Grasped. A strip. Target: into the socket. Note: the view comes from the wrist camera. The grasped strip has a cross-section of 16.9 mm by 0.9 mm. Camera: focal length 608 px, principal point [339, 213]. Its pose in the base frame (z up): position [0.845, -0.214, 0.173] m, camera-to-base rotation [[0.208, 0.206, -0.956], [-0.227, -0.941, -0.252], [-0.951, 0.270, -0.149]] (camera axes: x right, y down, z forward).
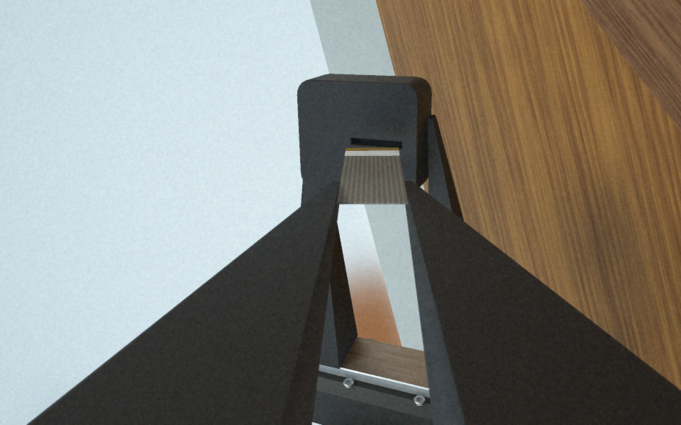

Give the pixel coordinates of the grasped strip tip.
[372, 149]
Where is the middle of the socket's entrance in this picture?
[375, 143]
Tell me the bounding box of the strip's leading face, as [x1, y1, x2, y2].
[345, 147, 398, 150]
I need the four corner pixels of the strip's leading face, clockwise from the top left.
[345, 147], [398, 147], [398, 150], [346, 150]
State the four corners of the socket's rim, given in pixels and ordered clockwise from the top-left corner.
[350, 138], [401, 142], [401, 148], [351, 144]
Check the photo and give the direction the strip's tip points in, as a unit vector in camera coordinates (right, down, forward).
[0.05, -0.33, 0.94]
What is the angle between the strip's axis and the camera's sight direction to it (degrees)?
13 degrees
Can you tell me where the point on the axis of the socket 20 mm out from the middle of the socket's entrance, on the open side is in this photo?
[353, 158]
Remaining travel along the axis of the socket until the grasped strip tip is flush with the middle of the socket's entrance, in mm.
9.0 mm
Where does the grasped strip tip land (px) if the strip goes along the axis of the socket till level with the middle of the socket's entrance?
[381, 142]
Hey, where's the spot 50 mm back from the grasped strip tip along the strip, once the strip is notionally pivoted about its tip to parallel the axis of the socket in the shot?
[301, 195]
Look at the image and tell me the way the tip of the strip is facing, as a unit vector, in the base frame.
[-0.96, 0.06, -0.28]
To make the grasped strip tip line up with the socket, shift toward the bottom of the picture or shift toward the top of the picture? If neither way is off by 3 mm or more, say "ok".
ok
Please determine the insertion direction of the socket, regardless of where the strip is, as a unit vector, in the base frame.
[-0.80, 0.00, -0.60]
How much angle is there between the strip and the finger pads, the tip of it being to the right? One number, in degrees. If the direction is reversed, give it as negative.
0
